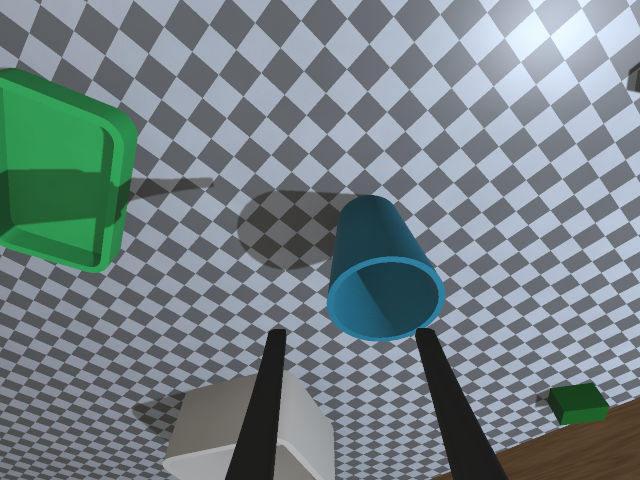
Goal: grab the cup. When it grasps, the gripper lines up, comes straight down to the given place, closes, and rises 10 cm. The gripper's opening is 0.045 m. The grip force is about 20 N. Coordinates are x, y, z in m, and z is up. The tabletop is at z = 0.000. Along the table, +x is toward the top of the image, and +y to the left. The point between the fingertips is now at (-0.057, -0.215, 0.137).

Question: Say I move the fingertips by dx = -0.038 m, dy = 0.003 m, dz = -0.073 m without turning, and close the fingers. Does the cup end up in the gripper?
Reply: Yes.

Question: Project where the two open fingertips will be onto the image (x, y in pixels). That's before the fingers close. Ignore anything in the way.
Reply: (294, 278) and (371, 277)

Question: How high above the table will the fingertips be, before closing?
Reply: 0.065 m
